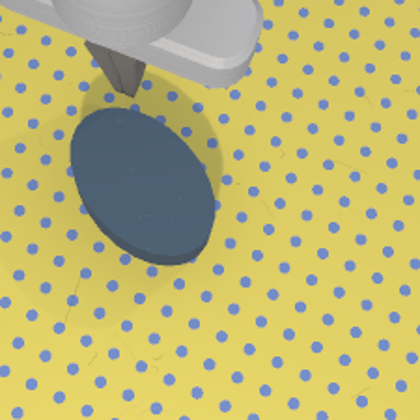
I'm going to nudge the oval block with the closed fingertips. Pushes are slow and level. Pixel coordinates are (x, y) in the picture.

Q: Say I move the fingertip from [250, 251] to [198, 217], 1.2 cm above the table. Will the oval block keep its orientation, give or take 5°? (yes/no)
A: yes
